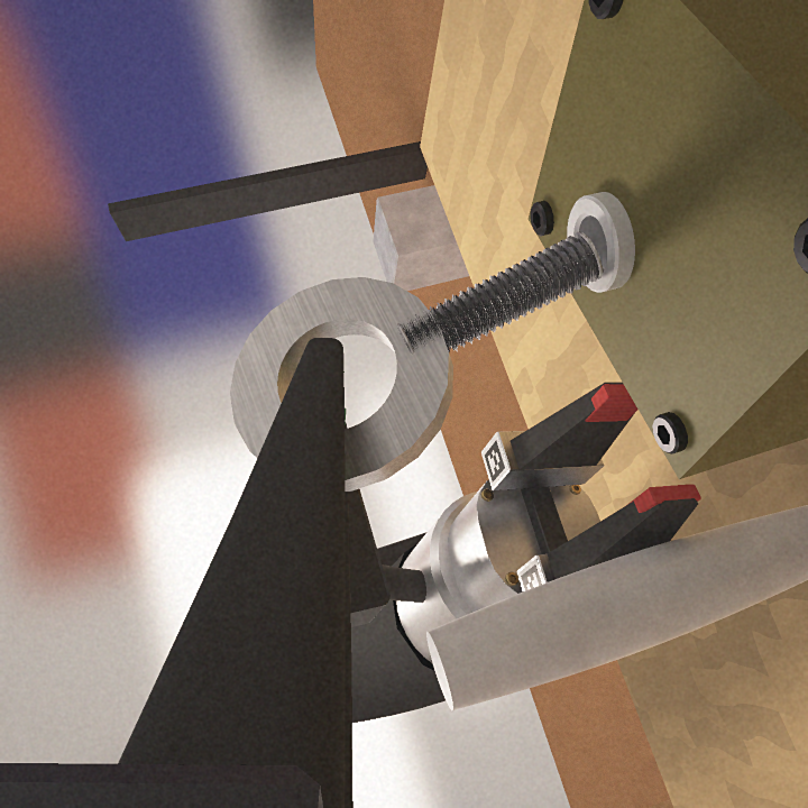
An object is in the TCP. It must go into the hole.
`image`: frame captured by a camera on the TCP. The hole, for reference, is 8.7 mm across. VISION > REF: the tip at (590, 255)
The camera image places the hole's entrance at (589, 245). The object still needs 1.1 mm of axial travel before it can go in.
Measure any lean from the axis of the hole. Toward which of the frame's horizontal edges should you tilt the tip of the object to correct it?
Toward the bottom edge

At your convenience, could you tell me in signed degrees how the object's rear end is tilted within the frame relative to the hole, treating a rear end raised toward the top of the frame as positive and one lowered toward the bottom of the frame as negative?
-13°

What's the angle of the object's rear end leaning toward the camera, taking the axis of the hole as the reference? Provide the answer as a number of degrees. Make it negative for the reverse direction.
-9

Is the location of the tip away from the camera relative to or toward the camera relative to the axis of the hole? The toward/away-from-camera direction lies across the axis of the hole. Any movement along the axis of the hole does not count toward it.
toward

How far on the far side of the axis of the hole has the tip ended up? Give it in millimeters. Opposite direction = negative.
-1.7
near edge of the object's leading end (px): (599, 253)
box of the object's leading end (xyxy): [577, 231, 603, 278]
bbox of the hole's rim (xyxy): [575, 216, 605, 273]
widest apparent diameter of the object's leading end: 51 px
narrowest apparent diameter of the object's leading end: 17 px
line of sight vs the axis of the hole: 61°
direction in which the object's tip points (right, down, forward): [0.89, -0.45, -0.02]
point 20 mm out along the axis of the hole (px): (467, 275)
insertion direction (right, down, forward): [0.95, -0.26, 0.18]
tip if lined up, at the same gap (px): (582, 247)
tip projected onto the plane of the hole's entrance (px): (596, 253)
